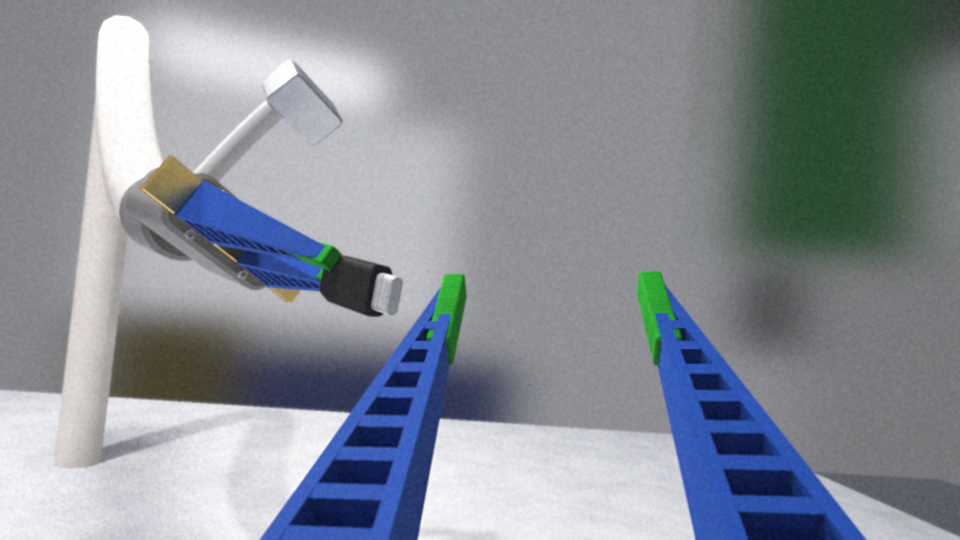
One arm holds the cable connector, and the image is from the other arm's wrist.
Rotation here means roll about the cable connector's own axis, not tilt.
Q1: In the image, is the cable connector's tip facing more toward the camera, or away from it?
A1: Toward
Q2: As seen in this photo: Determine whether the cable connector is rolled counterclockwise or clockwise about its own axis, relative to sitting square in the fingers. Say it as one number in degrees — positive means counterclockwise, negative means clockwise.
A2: +30
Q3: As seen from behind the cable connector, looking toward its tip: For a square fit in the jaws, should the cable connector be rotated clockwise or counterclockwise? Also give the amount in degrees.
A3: Counterclockwise, 30 degrees
